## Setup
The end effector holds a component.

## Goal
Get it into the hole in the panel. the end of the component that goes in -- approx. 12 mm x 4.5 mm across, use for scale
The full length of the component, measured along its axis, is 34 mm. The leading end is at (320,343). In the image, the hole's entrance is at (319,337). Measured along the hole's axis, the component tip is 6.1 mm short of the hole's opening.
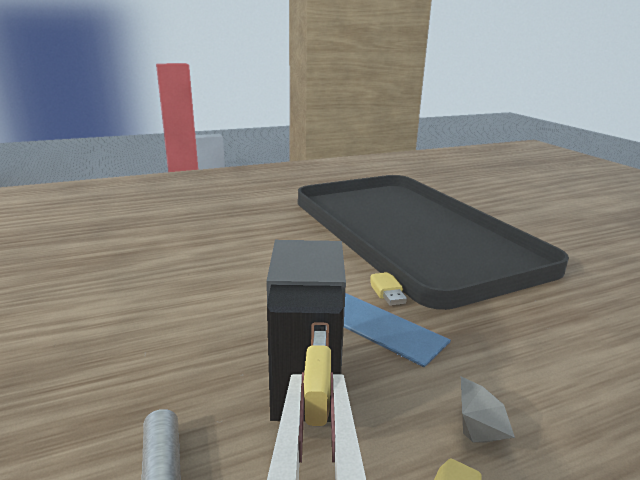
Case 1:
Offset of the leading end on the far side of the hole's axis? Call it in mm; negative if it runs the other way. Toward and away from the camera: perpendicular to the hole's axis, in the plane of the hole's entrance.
-1.7
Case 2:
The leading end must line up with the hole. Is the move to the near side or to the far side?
Far side
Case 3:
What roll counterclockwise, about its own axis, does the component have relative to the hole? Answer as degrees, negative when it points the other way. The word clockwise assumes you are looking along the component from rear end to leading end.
+1
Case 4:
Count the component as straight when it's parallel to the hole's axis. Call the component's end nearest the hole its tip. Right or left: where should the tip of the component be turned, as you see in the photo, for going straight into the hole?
left
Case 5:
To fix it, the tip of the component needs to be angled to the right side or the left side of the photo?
It needs to be angled to the left side.
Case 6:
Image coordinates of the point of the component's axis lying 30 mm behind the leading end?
(316,400)
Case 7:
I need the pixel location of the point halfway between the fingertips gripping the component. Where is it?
(317,382)
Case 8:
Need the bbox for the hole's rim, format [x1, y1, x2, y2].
[313, 324, 326, 350]
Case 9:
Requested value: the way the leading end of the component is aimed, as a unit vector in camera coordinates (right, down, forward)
[0.04, -0.40, 0.91]
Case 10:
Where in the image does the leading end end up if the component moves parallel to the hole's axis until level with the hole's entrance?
(320,334)
